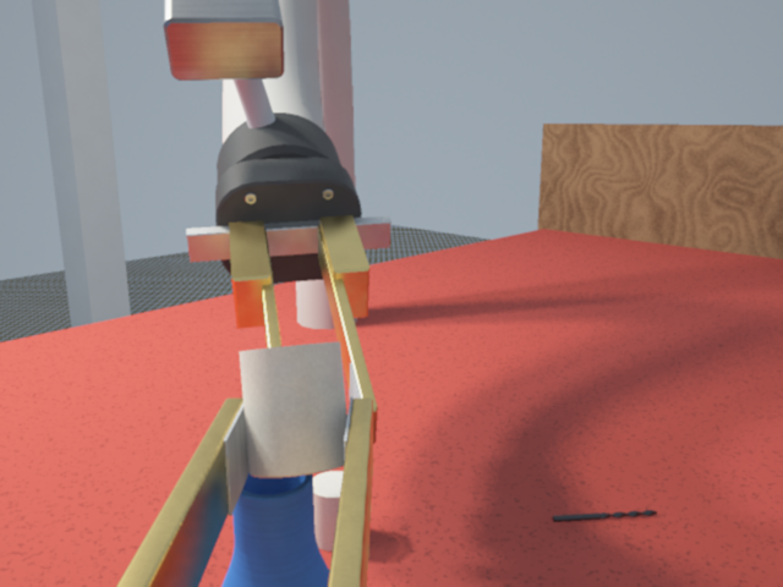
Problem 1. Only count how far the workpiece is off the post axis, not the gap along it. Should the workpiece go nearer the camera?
No
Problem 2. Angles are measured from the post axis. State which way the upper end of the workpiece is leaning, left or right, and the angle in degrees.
Left, 3 degrees
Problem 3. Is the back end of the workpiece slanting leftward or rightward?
It slants leftward.
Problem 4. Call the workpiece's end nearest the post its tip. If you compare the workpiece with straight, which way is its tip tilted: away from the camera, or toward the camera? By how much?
Toward the camera, 20 degrees
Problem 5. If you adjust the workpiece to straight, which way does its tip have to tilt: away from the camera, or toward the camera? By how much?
Away from the camera, 20 degrees
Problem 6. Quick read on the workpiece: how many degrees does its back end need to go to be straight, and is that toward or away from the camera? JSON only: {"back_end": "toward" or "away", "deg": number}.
{"back_end": "toward", "deg": 20}
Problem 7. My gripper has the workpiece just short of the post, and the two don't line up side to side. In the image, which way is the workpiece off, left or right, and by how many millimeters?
Right, 6.8 mm
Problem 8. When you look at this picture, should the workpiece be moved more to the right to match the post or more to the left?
left
